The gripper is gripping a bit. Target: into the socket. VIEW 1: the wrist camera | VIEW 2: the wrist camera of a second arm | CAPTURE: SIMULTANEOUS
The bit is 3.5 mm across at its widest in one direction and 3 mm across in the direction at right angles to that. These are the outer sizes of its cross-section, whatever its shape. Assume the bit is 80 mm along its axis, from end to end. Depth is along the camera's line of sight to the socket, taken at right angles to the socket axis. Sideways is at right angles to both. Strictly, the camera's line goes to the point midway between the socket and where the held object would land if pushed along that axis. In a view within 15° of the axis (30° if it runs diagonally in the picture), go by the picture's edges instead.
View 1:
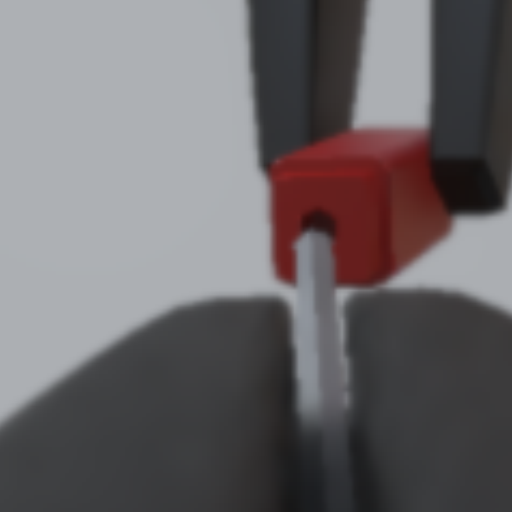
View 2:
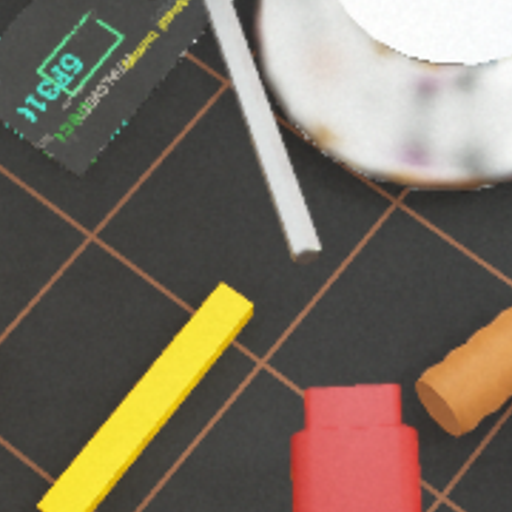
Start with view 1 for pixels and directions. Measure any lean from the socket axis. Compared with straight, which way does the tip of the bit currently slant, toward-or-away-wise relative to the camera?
Away from the camera
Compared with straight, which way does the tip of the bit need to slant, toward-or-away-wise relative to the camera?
Toward the camera
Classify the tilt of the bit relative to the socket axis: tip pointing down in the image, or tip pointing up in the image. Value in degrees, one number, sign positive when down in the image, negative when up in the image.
-12
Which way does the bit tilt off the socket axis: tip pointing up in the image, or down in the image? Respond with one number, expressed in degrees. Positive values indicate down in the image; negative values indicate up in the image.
-12
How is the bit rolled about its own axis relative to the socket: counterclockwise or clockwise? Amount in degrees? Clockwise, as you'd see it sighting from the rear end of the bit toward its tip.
Hard to tell from this view: probably between 14 degrees clockwise and 15 degrees counterclockwise. A closer look or another angle would help.
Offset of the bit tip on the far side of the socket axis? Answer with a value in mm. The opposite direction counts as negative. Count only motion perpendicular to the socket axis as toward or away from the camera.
-4
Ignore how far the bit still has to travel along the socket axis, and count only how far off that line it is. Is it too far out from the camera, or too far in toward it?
Too far in toward the camera, 4 mm.
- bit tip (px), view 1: (313, 248)
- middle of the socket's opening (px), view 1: (318, 229)
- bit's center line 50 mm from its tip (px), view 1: (324, 423)
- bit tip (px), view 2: (307, 256)
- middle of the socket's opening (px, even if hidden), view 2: (352, 407)
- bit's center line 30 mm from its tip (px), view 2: (239, 64)
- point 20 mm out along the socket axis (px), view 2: (346, 244)
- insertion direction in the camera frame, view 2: [0.01, 0.94, -0.34]
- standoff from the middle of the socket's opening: 18 mm
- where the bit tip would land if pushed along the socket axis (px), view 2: (312, 406)
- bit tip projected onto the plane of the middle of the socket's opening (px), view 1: (360, 220)
